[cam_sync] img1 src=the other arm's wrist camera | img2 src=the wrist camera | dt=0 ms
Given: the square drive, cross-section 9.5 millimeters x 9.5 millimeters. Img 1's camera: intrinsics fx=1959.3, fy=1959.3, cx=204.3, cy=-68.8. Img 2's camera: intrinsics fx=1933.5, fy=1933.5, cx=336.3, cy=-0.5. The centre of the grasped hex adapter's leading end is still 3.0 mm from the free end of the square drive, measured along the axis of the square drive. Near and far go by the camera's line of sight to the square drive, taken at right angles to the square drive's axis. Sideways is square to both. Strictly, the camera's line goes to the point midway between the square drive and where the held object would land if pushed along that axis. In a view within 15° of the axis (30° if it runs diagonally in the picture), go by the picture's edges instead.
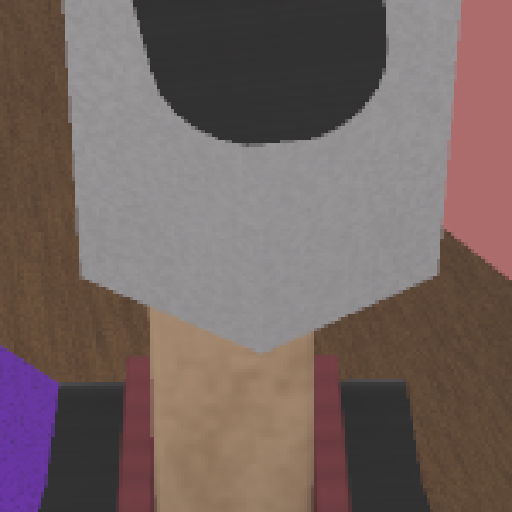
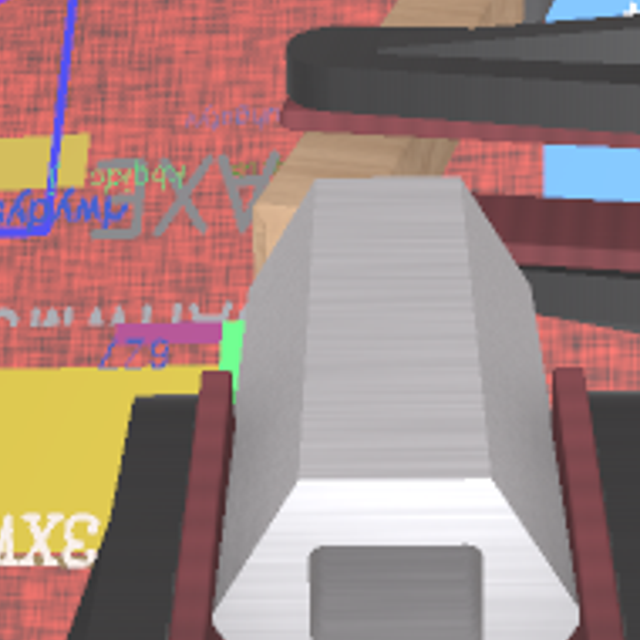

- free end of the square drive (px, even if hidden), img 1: (230, 191)
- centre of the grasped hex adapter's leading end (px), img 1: (256, 208)
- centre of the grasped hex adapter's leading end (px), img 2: (389, 286)
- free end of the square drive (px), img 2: (304, 272)
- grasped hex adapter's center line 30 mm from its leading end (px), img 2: (394, 522)
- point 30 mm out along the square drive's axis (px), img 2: (171, 490)
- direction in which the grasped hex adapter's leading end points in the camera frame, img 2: [0.01, -0.35, 0.94]
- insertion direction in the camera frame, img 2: [0.27, -0.35, 0.90]
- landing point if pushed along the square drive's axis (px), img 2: (399, 267)
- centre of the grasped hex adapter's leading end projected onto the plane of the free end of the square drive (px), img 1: (257, 257)
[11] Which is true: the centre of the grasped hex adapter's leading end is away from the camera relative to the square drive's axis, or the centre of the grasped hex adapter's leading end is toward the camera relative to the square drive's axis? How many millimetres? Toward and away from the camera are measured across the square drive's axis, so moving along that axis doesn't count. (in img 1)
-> toward, 7.7 mm
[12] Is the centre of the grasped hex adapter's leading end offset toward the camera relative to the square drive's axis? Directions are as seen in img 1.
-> yes
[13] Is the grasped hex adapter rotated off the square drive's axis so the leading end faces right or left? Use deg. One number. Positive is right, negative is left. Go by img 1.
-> -1
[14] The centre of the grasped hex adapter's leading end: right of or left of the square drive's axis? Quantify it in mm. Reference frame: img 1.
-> right, 1.5 mm
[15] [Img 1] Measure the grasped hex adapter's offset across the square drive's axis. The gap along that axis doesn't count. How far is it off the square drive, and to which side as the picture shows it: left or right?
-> 1.5 mm to the right
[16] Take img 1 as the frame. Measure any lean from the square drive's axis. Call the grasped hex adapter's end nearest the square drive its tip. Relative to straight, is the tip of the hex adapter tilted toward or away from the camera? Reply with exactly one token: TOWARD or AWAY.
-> AWAY
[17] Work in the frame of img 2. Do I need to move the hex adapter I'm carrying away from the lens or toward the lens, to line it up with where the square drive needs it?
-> I need to move it away from the lens.
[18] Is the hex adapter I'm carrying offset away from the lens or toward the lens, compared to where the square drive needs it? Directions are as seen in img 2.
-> It's offset toward the lens.
